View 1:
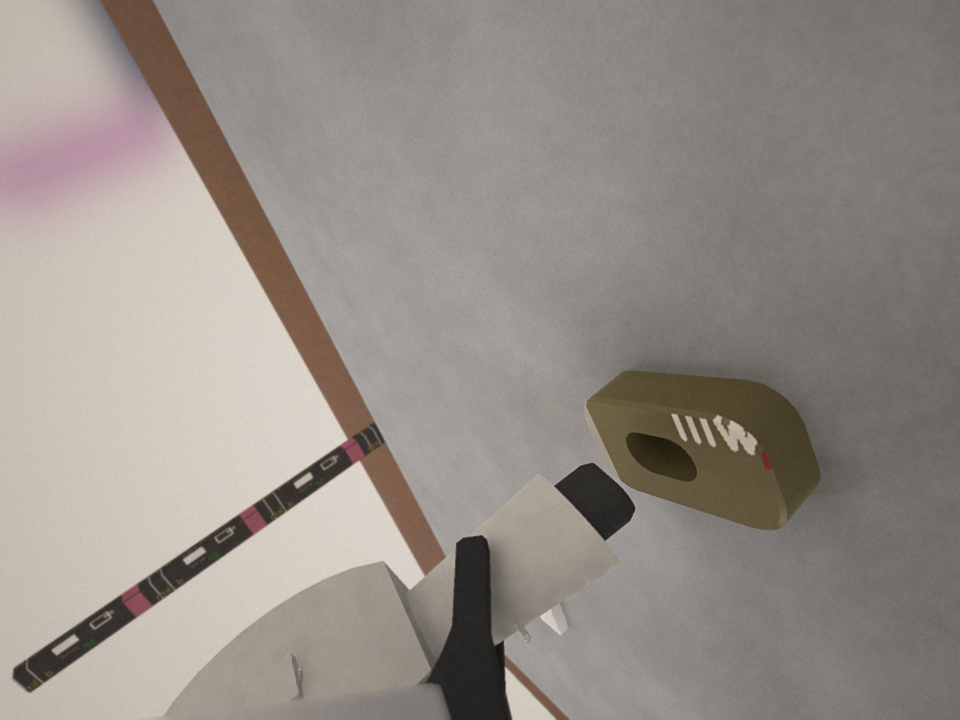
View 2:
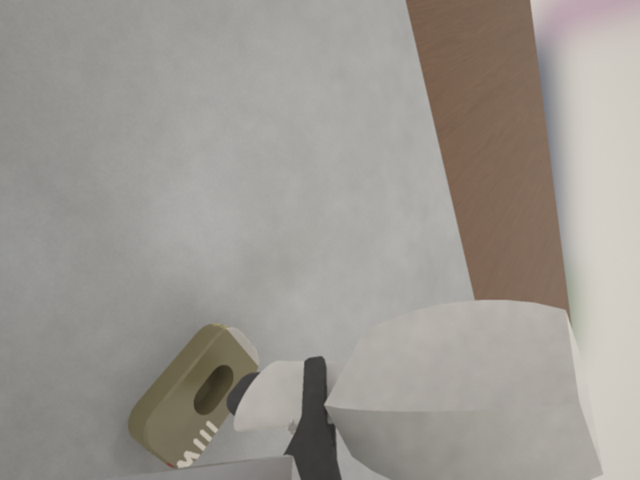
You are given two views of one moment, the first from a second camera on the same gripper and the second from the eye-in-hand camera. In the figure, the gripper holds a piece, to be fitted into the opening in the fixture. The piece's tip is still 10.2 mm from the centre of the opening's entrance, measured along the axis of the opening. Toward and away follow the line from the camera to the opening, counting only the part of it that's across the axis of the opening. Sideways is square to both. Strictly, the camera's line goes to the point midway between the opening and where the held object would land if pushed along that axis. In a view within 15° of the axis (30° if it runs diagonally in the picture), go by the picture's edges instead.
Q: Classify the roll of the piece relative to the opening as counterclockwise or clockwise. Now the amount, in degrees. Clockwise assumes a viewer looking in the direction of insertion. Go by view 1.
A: Clockwise, 13.8 degrees
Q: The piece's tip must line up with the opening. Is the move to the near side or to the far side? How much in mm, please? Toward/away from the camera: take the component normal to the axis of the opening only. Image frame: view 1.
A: Near side, 0.9 mm
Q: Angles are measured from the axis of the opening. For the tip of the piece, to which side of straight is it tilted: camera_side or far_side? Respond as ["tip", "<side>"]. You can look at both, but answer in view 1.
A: ["tip", "camera_side"]
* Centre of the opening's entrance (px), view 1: (659, 456)
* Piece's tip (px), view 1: (612, 485)
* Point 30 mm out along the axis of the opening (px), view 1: (538, 569)
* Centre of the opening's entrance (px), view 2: (214, 389)
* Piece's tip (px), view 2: (240, 394)
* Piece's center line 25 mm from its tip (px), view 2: (309, 391)
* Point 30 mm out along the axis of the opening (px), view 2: (283, 417)
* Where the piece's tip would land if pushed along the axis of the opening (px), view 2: (219, 385)
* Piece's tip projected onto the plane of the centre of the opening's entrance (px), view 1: (650, 451)
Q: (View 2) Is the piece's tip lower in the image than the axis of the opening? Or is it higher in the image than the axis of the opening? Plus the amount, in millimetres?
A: Higher, 1.4 mm
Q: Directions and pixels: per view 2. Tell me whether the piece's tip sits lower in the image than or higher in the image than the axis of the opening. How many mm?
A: Higher, 1.4 mm
